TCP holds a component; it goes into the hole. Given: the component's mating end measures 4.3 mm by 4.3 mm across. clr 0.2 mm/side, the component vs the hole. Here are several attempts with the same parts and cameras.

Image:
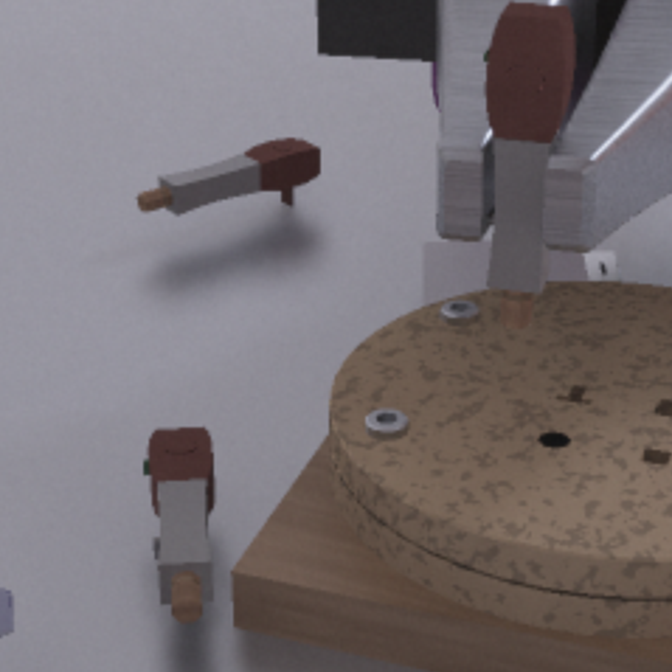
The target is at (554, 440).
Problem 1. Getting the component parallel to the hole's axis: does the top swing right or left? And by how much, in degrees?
1° left
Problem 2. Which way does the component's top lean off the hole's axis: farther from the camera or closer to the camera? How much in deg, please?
0°
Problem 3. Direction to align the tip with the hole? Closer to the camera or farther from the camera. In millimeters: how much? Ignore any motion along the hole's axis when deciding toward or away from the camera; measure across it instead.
3 mm closer
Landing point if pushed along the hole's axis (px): (511, 427)
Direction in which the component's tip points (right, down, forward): [0.03, 0.88, 0.47]
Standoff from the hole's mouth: 18 mm

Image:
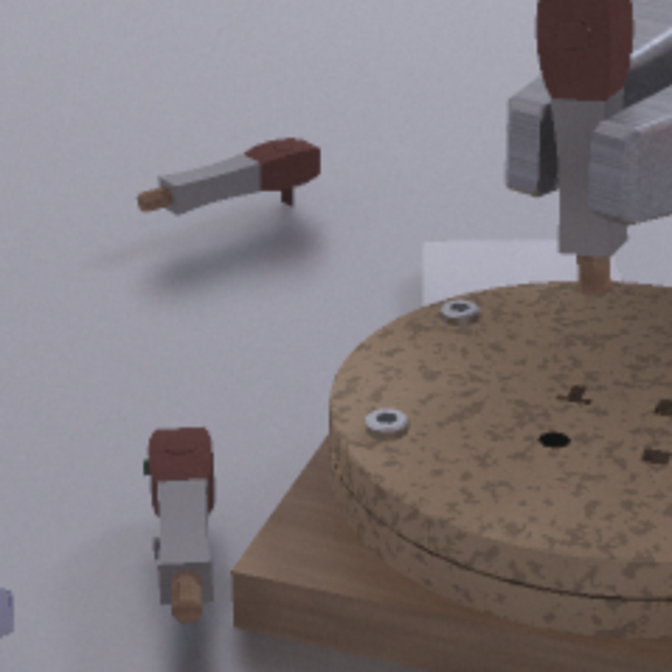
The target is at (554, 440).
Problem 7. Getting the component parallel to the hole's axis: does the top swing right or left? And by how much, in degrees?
5° right
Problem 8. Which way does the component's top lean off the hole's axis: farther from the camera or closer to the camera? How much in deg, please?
3° farther
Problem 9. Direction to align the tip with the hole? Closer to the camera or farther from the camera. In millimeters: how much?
4 mm closer
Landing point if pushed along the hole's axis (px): (585, 428)
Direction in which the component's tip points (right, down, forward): [0.13, 0.91, 0.40]
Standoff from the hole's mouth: 23 mm

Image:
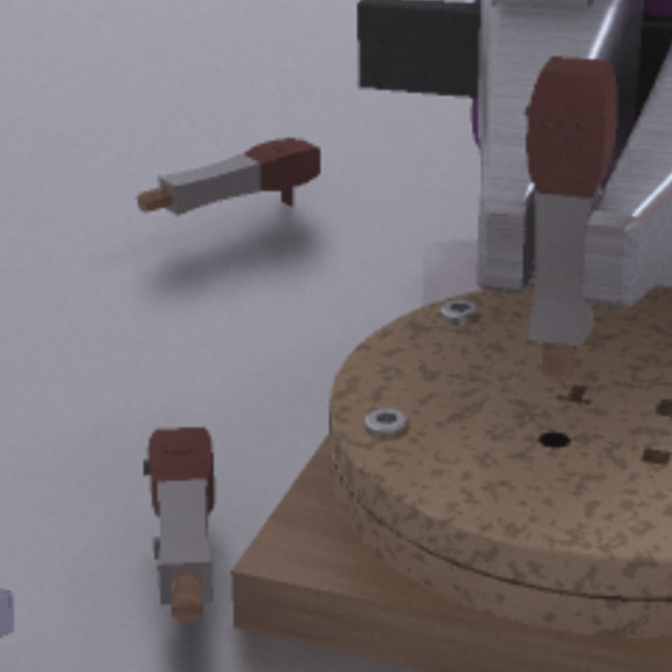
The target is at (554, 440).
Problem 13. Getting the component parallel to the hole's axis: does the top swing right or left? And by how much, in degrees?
0°
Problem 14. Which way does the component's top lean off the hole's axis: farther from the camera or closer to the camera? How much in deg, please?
0°
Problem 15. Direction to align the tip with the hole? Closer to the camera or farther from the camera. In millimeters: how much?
0 mm
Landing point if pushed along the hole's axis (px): (554, 440)
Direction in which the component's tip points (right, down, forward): [0.05, 0.88, 0.47]
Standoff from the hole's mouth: 11 mm

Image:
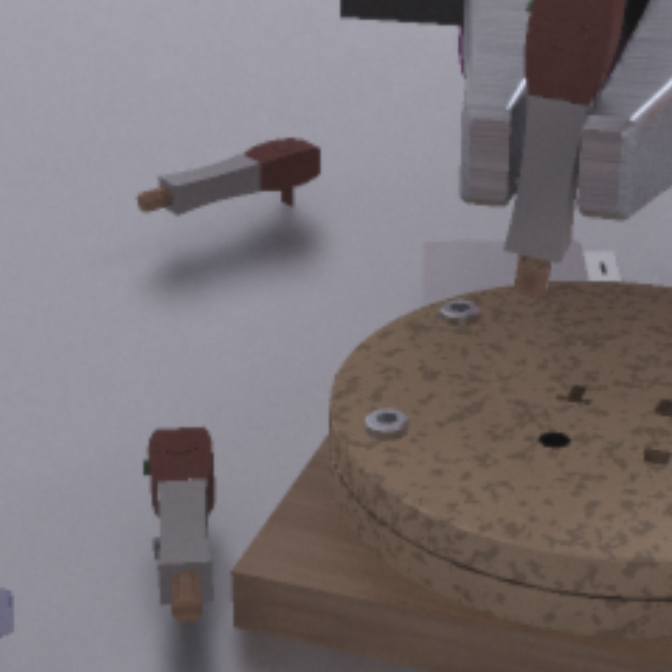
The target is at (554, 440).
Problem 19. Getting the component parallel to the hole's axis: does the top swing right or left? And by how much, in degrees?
6° left
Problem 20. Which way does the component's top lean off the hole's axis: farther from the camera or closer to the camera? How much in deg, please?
2° closer
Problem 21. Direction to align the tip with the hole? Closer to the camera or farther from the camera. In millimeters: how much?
6 mm farther
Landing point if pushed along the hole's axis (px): (522, 457)
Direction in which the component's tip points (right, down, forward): [-0.05, 0.86, 0.52]
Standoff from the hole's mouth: 27 mm

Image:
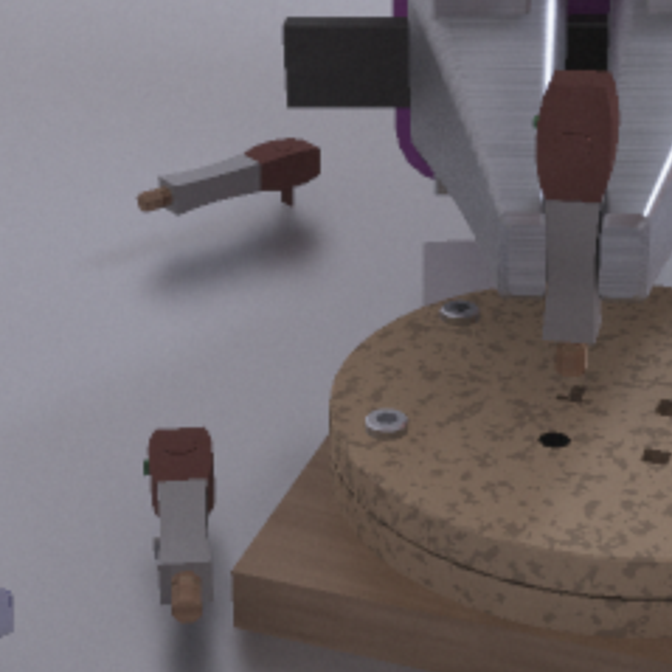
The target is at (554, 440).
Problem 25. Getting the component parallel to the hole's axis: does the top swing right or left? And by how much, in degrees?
1° right
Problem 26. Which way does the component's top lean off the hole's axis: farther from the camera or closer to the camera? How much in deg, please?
1° closer
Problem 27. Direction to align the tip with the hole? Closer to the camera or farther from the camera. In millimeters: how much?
10 mm closer
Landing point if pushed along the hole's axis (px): (568, 407)
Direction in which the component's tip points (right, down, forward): [0.08, 0.88, 0.48]
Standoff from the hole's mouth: 6 mm

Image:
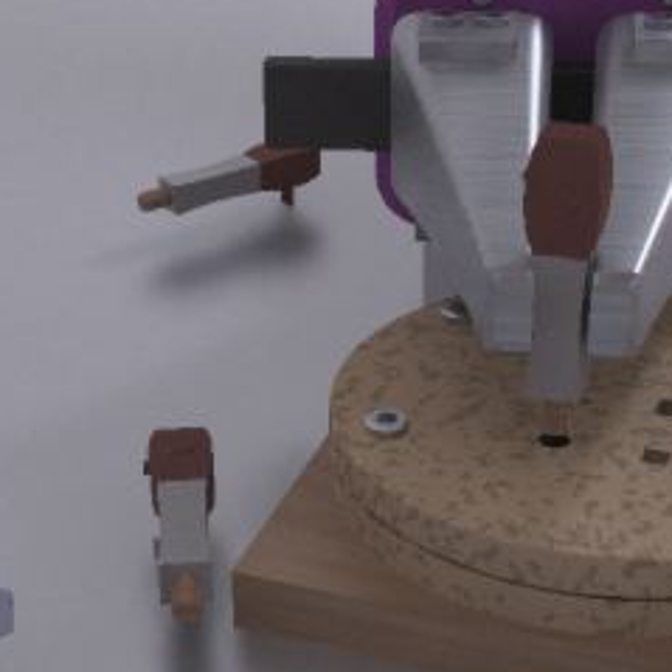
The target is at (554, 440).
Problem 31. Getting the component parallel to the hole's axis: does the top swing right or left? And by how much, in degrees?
0°
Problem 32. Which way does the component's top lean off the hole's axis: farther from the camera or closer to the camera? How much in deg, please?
0°
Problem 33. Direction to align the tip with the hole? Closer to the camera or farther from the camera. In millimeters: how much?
0 mm
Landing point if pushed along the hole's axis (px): (554, 440)
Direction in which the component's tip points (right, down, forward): [0.05, 0.88, 0.47]
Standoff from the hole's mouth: 2 mm

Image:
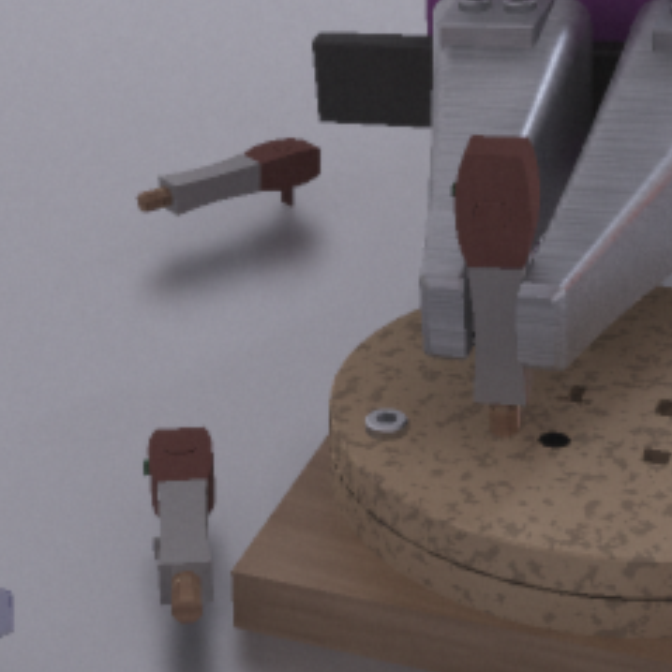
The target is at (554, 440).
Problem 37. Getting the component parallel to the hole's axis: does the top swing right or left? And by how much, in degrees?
3° right
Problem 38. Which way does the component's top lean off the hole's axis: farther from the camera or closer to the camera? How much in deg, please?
4° closer
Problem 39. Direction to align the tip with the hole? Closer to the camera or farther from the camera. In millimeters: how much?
2 mm closer
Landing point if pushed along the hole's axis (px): (504, 431)
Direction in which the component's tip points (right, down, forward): [0.12, 0.85, 0.51]
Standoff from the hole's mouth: 0 mm

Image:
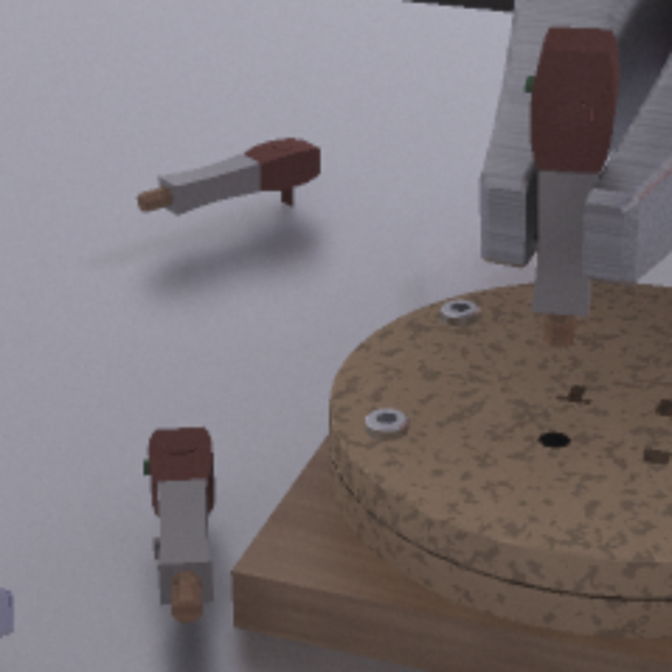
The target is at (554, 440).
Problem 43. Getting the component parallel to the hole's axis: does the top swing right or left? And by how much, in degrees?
0°
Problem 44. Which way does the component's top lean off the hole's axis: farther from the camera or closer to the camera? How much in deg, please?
10° closer
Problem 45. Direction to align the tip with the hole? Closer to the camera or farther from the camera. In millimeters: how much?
4 mm farther
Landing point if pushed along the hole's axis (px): (552, 453)
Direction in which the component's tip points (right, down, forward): [0.07, 0.79, 0.61]
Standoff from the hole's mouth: 19 mm
